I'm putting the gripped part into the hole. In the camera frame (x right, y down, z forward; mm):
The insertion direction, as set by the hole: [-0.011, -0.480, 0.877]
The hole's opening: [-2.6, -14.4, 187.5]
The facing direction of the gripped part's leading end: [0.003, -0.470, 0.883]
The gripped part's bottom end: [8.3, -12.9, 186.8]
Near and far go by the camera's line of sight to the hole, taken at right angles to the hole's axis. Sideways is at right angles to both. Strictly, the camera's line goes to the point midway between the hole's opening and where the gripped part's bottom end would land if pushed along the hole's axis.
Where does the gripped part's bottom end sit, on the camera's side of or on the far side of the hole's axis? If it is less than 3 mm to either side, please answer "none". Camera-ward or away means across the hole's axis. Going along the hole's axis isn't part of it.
none
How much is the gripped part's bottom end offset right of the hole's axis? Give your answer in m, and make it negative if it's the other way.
0.0107
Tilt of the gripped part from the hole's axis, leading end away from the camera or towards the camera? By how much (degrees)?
away, 0.7 deg
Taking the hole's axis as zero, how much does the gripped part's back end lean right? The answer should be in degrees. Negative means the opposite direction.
-0.7
